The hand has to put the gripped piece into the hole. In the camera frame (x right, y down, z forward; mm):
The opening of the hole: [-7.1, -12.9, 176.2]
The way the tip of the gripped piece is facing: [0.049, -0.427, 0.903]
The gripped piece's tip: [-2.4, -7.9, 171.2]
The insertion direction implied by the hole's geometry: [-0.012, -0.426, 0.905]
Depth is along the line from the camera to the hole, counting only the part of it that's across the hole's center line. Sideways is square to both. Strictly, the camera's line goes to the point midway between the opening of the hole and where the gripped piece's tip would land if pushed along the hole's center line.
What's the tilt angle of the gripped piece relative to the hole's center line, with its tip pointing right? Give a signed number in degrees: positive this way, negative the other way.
+3
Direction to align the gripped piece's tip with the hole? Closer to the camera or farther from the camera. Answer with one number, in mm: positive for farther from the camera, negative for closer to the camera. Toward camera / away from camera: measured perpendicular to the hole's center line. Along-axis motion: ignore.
-2
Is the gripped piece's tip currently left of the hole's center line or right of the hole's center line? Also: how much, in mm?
Right, 5 mm
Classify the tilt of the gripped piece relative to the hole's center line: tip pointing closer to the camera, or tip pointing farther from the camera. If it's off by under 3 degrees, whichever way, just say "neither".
neither
